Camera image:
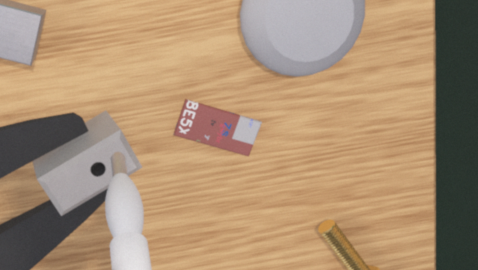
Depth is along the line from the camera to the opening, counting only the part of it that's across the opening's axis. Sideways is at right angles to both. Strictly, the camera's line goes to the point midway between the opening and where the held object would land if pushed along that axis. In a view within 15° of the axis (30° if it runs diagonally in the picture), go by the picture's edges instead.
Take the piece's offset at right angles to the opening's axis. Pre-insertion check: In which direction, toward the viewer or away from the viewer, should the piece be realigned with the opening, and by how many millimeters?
Away from the viewer, 5.3 mm
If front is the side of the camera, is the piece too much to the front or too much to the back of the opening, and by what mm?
Too much to the front, 5.3 mm.
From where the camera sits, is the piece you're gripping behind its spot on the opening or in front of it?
In front
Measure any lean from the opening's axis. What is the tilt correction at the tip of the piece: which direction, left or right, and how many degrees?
Left, 16°
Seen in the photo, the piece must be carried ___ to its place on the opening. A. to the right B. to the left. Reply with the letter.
B
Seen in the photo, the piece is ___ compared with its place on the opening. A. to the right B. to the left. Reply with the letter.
A
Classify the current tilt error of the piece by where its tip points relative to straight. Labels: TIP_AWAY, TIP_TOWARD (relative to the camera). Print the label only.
TIP_TOWARD
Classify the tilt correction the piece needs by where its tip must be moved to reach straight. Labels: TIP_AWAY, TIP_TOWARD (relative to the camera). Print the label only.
TIP_AWAY
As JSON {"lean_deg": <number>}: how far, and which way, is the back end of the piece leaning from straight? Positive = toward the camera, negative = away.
{"lean_deg": -17}
